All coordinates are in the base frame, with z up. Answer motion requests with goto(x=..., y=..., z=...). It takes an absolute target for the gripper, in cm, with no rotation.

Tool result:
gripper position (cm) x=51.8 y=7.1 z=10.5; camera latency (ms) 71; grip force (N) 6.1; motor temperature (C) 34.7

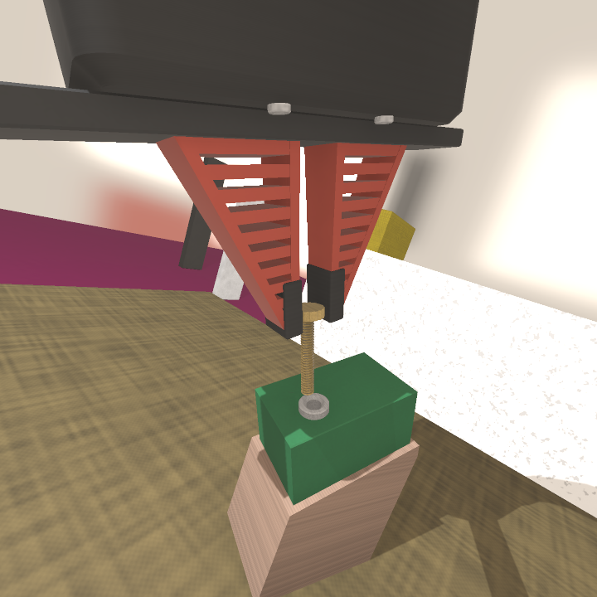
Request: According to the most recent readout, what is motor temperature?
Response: 34.7 C
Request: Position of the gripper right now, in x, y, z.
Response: x=51.8 y=7.1 z=10.5
